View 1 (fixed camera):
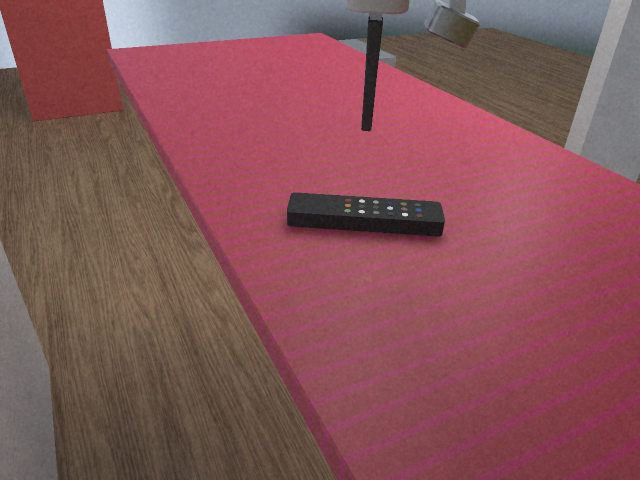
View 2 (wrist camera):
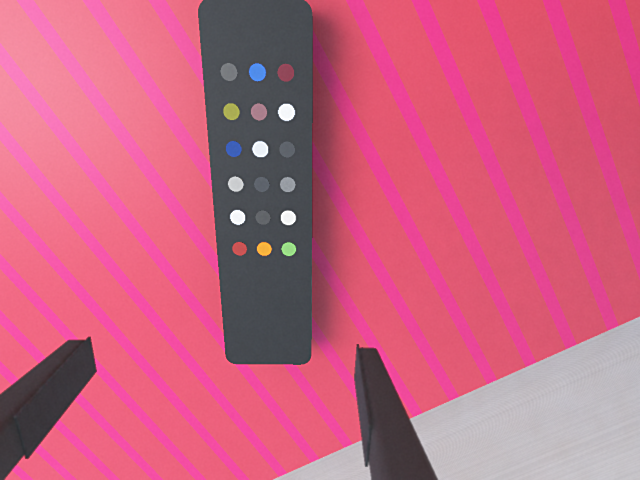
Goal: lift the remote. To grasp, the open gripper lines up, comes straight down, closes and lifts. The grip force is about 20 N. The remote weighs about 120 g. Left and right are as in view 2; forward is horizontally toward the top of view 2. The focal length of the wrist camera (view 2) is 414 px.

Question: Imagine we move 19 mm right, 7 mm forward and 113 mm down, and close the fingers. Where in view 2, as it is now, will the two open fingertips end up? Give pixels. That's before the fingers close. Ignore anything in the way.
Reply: [248, 201] and [374, 205]

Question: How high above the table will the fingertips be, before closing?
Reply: 11 mm

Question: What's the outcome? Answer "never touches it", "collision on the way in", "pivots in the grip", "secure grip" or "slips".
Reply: collision on the way in

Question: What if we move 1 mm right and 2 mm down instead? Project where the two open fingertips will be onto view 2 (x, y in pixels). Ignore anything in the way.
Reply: [104, 349] and [360, 355]

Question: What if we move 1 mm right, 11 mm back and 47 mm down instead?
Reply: [170, 300] and [346, 305]

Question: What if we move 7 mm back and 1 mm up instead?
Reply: [96, 380] and [354, 387]

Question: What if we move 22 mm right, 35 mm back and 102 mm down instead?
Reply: [254, 290] and [379, 294]

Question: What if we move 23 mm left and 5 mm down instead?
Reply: [11, 342] and [262, 349]

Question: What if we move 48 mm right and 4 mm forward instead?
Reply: [296, 340] and [558, 347]

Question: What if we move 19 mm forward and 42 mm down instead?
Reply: [150, 224] and [345, 231]
